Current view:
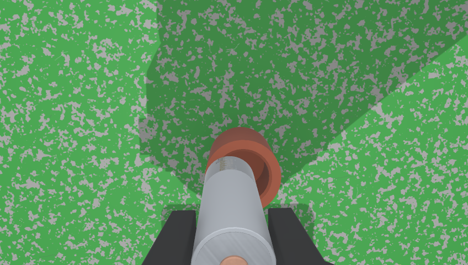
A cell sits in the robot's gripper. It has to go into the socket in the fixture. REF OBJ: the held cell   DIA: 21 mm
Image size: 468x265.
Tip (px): (229, 179)
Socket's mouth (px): (243, 177)
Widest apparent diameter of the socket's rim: 53 px
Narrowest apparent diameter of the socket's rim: 51 px
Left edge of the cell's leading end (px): (205, 181)
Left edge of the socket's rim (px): (216, 179)
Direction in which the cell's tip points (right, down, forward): [-0.03, -0.18, 0.98]
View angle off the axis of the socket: 16°
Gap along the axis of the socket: 4 mm
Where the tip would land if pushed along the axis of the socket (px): (229, 177)
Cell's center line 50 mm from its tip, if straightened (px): (229, 228)

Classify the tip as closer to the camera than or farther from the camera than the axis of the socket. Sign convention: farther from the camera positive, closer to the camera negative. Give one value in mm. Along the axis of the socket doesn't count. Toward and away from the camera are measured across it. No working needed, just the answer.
0

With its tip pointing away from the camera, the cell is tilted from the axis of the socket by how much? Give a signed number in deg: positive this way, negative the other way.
-1
